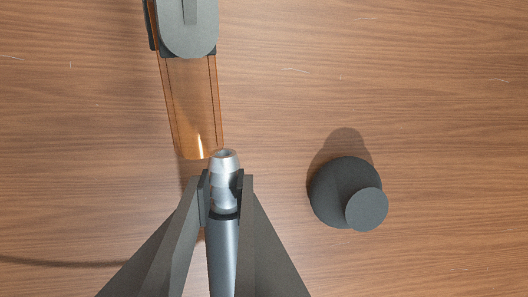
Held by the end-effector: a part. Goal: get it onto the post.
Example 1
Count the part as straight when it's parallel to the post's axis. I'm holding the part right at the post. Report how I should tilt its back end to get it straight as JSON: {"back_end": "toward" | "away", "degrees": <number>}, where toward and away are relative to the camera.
{"back_end": "away", "degrees": 8.1}
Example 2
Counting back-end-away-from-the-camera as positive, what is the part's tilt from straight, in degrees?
-8.1 degrees
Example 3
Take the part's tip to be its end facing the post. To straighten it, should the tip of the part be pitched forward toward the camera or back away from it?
The tip should be pitched forward toward the camera.
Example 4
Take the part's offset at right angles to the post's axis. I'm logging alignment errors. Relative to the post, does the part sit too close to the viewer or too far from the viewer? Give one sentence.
It sits too close to the viewer.
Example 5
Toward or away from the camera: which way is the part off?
Toward the camera
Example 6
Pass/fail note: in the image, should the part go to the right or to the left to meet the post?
To the right
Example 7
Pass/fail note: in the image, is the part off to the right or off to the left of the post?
Off to the left
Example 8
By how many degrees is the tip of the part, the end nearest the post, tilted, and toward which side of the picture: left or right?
2.4° to the right
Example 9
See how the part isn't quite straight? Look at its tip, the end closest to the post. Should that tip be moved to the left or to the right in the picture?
Left
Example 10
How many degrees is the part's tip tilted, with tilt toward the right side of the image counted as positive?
2.4°
